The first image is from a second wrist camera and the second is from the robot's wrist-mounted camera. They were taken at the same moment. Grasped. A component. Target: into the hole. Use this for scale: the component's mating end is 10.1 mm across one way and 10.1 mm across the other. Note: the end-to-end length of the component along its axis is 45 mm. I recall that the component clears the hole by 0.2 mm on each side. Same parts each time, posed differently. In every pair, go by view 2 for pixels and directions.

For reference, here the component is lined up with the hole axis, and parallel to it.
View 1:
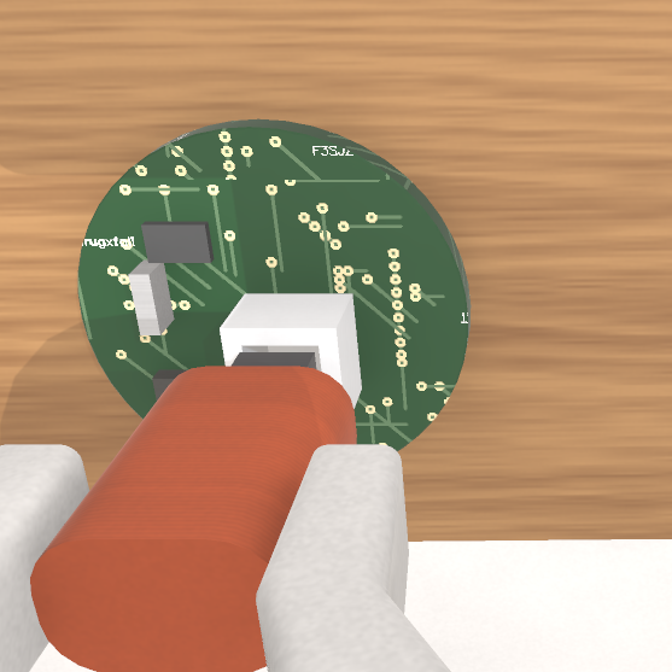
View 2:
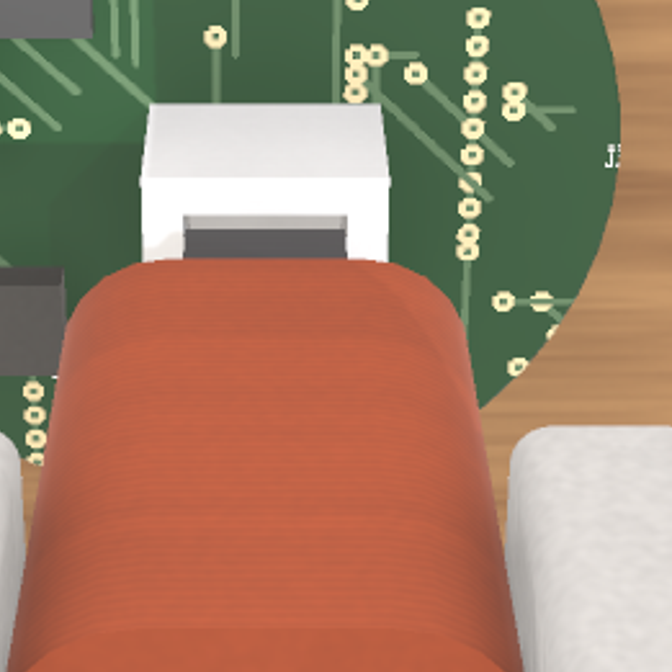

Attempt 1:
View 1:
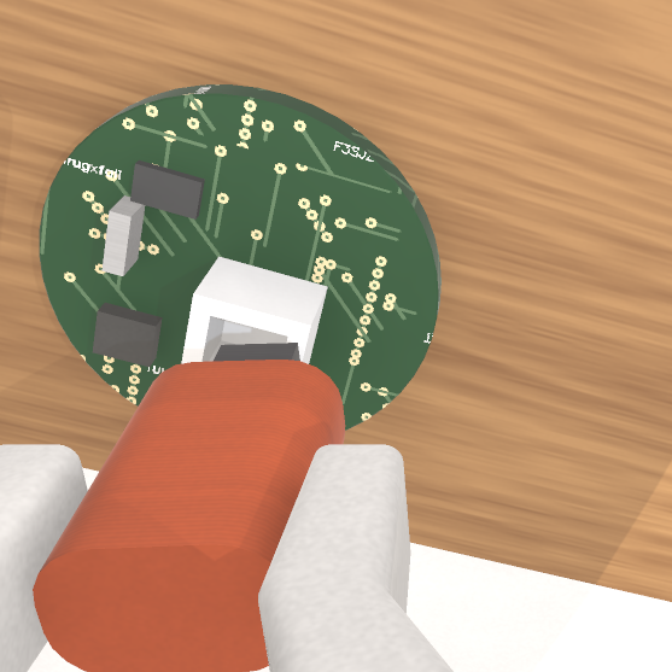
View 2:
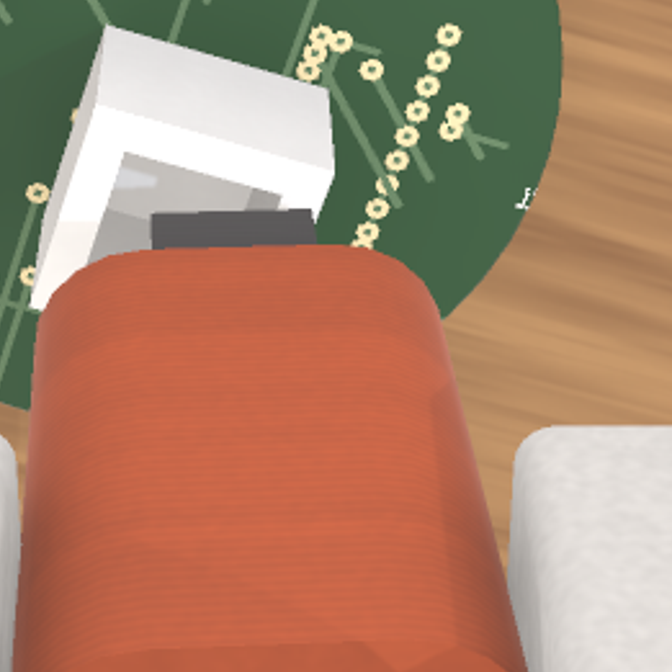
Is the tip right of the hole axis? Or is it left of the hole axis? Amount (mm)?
right, 3.4 mm
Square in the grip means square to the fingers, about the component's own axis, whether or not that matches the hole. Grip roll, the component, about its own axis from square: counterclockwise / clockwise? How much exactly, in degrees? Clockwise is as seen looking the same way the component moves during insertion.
0 degrees
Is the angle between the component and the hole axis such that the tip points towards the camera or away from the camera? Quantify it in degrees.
away, 1 degree
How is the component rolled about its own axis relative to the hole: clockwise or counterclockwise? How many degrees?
counterclockwise, 18 degrees
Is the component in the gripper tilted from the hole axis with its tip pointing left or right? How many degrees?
left, 3 degrees
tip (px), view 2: (231, 276)
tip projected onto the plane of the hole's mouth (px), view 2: (231, 261)
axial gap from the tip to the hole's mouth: 1.8 mm

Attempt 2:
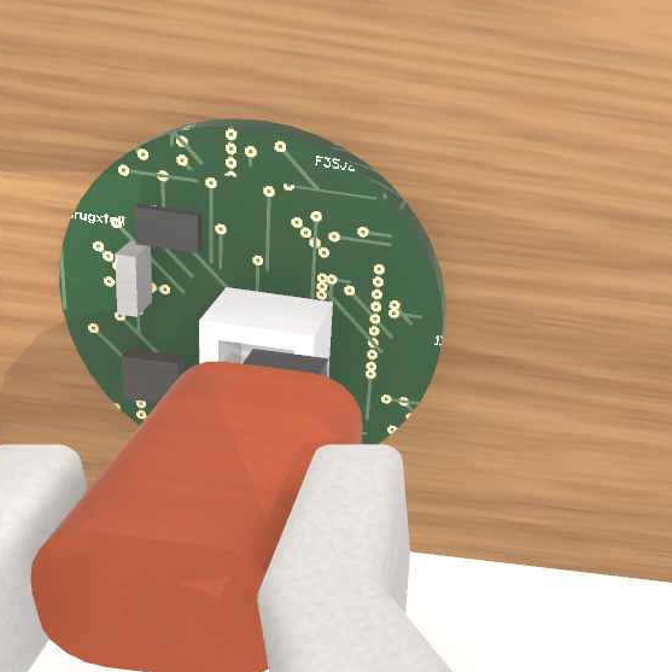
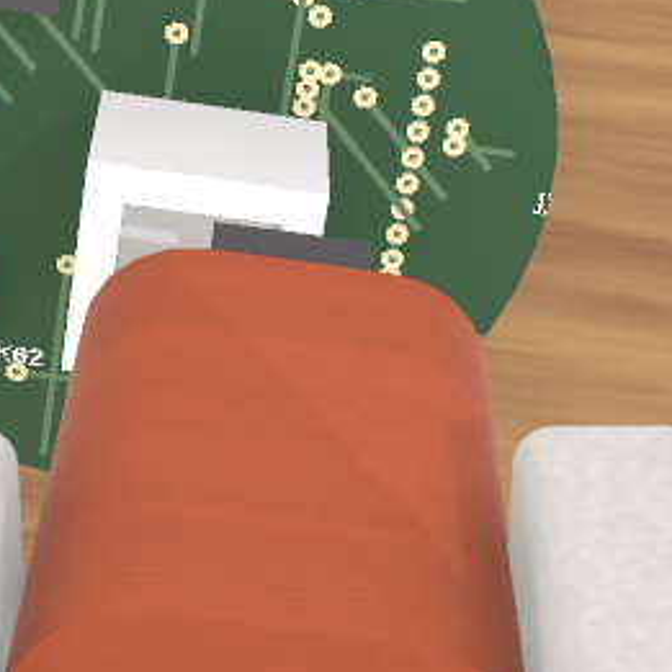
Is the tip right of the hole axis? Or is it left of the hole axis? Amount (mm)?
right, 5.9 mm
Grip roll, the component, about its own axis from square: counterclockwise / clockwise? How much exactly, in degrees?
clockwise, 8 degrees
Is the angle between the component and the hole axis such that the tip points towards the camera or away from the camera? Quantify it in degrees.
0 degrees
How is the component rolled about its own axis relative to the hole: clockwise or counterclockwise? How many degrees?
counterclockwise, 1 degree
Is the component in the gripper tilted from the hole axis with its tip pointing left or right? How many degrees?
right, 1 degree
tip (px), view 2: (282, 297)
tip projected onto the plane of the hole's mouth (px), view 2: (283, 272)
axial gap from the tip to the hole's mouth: 3.4 mm

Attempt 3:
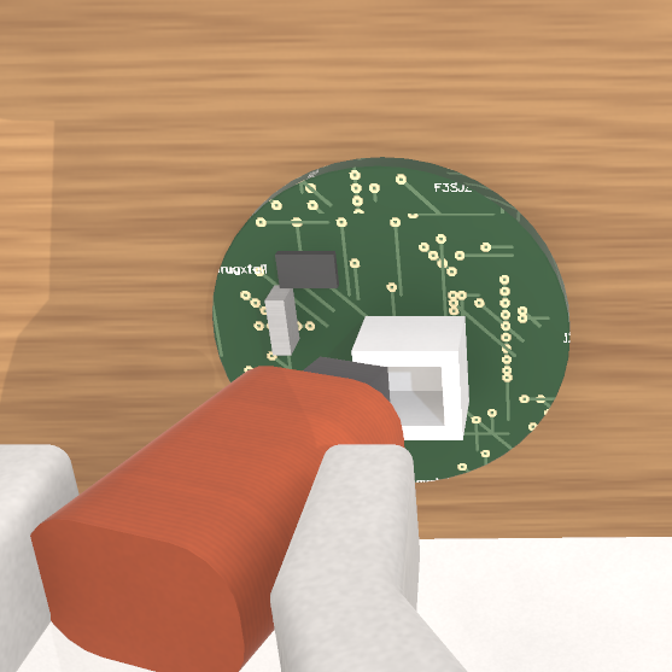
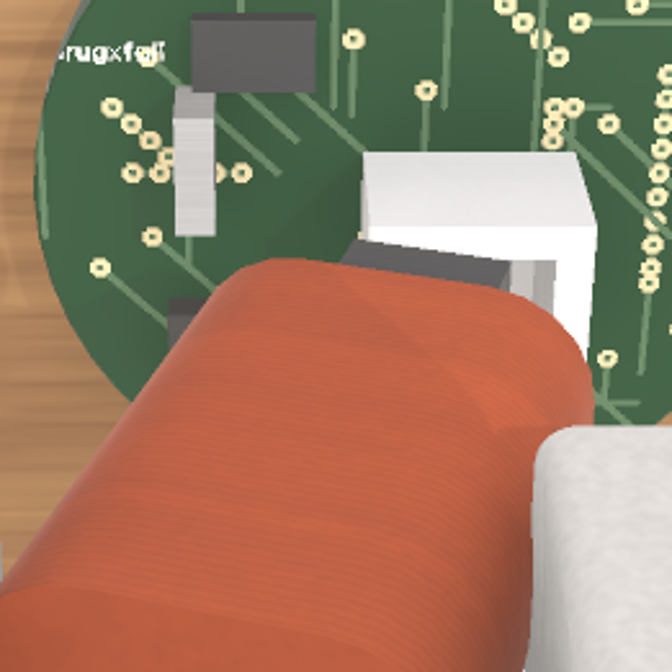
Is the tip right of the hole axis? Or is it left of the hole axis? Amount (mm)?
left, 3.1 mm
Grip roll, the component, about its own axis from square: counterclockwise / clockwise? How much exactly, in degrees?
0 degrees
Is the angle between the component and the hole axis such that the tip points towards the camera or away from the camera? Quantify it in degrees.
away, 6 degrees
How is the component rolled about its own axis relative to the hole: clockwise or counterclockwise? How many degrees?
0 degrees
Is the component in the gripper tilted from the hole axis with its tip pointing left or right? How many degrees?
right, 17 degrees
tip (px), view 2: (431, 317)
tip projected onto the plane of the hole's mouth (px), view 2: (418, 223)
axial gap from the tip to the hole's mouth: 12.5 mm
